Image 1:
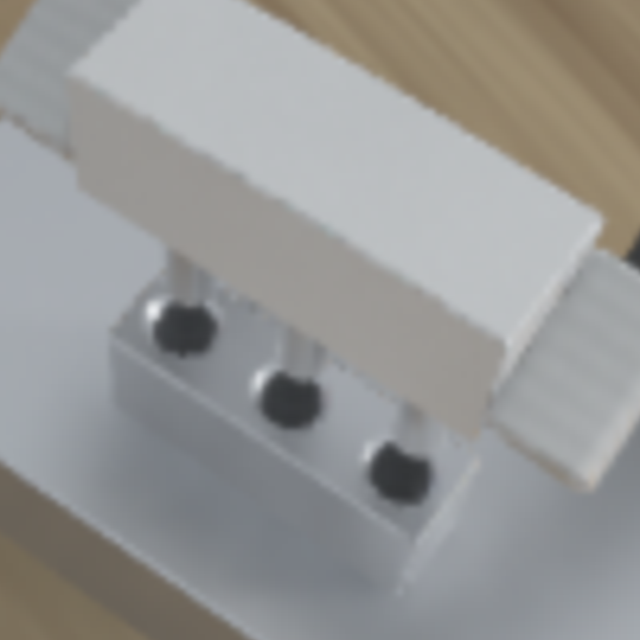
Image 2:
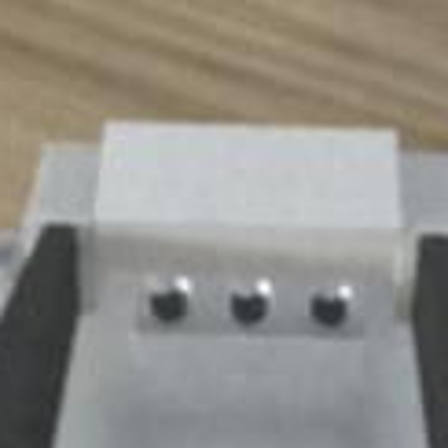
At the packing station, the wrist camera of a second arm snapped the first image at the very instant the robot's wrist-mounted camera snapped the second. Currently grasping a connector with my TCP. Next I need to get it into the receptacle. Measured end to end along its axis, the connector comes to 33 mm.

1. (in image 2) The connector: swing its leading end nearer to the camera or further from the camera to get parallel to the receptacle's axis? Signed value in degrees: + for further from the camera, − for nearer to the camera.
0
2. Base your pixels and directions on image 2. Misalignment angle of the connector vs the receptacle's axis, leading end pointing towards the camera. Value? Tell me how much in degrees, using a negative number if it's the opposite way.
0
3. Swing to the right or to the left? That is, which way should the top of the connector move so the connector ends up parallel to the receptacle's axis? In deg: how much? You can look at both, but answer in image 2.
0°
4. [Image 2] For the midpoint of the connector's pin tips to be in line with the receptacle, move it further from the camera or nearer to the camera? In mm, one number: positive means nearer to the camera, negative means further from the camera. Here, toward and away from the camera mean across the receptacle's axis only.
0.0
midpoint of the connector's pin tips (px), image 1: [303, 355]
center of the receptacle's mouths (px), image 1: [291, 395]
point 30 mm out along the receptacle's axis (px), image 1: [315, 222]
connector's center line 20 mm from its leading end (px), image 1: [320, 235]
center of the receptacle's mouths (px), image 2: [249, 303]
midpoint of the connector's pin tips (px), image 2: [245, 280]
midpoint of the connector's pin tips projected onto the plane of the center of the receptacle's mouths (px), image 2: [245, 303]
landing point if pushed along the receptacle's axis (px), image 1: [297, 398]
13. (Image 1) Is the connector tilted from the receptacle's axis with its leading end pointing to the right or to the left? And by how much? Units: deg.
0°
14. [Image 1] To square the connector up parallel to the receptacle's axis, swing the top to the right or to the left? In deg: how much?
0°
